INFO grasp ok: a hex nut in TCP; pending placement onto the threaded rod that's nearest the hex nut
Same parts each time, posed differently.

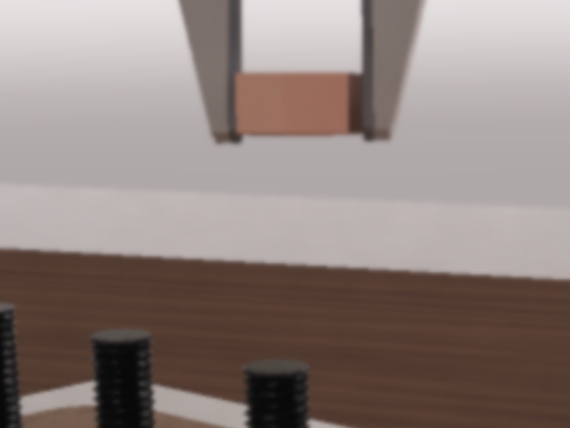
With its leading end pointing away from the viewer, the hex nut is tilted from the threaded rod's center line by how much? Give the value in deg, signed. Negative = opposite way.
-6
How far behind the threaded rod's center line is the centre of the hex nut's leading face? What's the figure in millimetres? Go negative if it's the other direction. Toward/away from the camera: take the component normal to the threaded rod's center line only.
-0.4
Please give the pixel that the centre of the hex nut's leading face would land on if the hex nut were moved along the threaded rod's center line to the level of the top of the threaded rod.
[306, 366]
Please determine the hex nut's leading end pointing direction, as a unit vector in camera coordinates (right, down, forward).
[0.00, 0.97, 0.22]

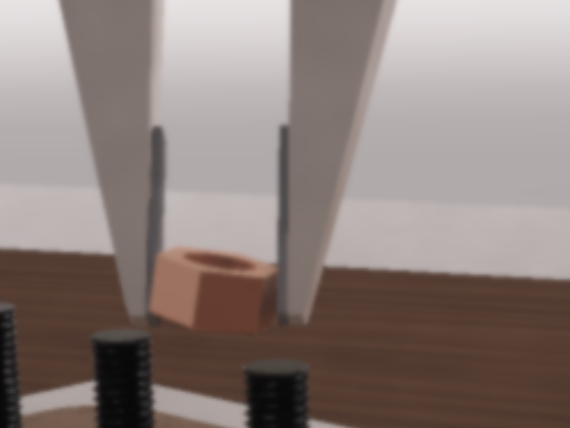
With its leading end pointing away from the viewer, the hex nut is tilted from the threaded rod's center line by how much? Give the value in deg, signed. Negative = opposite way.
1
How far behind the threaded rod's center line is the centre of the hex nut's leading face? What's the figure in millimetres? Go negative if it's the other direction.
-0.2
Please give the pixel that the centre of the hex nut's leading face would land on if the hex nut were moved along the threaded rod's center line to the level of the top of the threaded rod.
[213, 367]
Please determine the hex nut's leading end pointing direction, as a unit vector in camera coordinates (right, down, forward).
[-0.17, 0.93, 0.32]

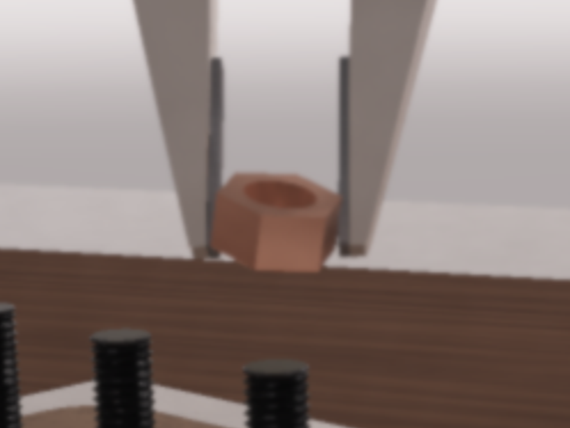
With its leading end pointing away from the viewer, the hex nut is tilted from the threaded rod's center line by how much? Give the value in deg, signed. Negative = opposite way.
13
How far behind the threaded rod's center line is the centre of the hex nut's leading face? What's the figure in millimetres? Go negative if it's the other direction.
0.1
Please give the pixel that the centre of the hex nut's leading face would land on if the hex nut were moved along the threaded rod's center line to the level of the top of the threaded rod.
[276, 365]
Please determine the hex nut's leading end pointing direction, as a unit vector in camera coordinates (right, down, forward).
[-0.14, 0.85, 0.51]

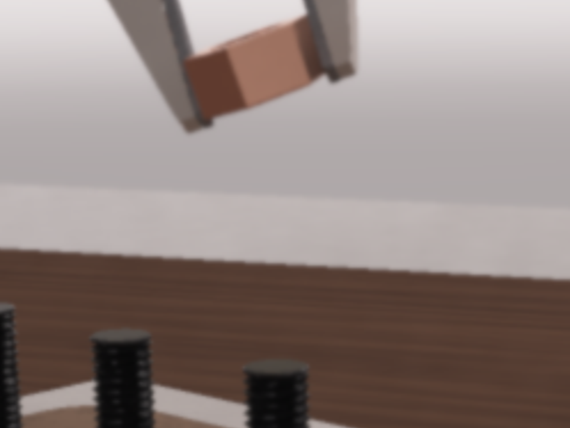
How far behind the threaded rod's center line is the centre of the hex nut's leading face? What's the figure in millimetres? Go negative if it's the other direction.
-5.0
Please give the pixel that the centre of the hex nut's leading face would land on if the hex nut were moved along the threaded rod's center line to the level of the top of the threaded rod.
[274, 375]
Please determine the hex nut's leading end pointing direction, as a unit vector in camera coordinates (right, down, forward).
[0.33, 0.89, 0.31]
